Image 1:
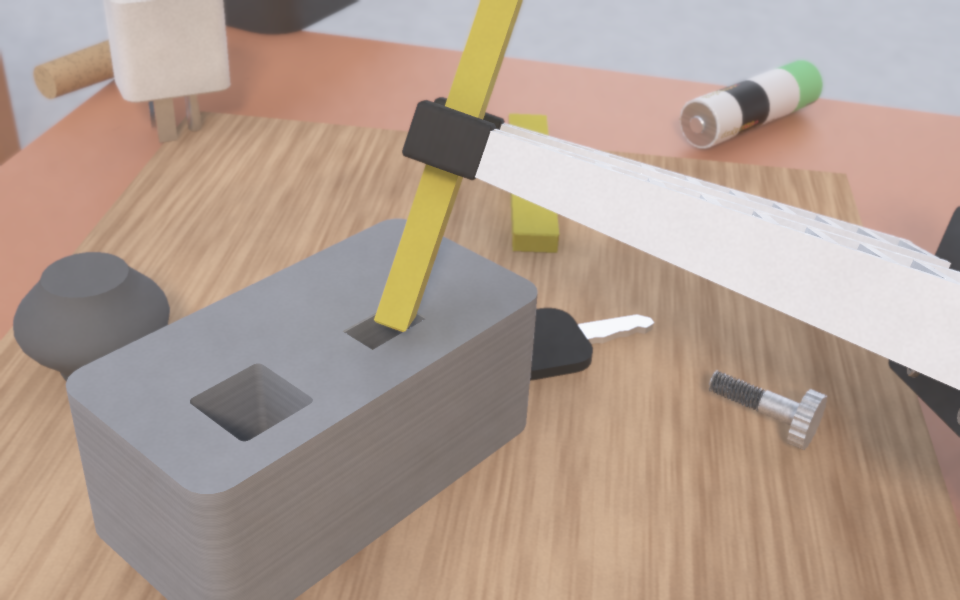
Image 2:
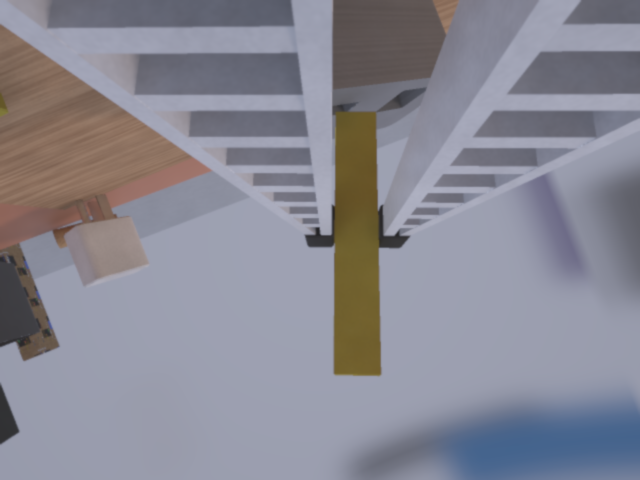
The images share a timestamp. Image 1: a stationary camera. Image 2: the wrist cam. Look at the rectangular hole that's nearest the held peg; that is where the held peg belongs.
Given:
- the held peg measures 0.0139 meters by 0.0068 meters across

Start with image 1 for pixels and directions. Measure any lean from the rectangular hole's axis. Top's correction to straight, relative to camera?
19° toward the camera.
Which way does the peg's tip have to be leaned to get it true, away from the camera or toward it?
Away
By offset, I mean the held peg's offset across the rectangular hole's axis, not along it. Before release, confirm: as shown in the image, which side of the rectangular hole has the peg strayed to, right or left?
Right
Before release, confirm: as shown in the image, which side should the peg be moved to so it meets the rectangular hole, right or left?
Left
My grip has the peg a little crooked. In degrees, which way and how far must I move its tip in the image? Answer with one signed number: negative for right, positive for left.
-18°
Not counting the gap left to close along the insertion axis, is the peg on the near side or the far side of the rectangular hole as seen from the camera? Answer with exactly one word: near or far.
near
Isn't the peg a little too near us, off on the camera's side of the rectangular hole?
Yes
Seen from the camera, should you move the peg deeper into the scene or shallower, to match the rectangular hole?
Deeper
